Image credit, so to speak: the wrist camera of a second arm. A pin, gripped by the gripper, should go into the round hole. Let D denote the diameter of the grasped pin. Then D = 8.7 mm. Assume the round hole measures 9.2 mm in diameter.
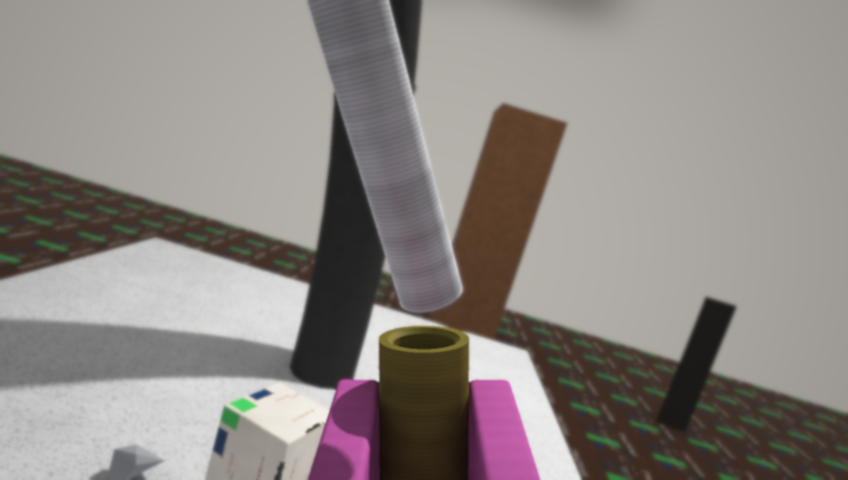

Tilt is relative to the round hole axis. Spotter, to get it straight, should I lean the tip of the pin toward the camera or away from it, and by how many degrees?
Toward the camera, 15°
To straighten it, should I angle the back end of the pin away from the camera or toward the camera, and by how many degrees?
Away from the camera, 15 degrees
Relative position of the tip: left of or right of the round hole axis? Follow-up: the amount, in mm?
Right, 1 mm
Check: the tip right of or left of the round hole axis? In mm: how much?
Right, 1 mm
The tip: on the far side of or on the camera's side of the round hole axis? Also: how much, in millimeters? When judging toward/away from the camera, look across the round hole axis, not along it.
Camera's side, 5 mm
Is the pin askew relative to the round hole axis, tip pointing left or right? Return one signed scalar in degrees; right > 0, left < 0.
14
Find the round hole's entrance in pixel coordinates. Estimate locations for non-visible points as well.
(423, 337)
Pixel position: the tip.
(431, 295)
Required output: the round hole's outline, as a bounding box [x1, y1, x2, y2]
[392, 329, 455, 347]
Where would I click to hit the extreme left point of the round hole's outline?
(392, 337)
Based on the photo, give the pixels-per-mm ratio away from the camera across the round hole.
2.0
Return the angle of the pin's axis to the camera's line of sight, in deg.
63 degrees
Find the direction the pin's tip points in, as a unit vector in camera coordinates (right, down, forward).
[0.25, 0.90, 0.37]
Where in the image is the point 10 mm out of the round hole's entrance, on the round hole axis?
(423, 270)
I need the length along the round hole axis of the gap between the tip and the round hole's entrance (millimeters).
7 mm
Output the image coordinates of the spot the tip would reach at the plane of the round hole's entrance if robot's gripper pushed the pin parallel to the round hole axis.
(431, 348)
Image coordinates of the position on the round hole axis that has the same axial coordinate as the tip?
(423, 287)
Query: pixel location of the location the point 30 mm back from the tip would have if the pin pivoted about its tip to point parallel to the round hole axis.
(431, 67)
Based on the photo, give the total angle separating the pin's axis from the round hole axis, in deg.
21 degrees
